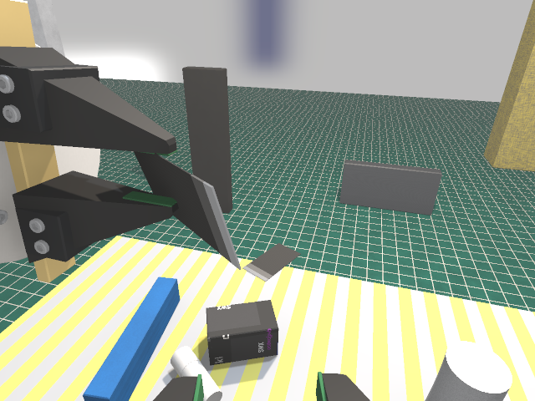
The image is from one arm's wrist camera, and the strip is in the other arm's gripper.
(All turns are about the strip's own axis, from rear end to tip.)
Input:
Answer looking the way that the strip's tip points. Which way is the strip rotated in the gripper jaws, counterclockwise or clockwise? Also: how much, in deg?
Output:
clockwise, 19 degrees
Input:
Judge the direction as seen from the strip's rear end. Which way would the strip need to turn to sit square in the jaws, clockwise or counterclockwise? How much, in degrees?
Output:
counterclockwise, 19 degrees
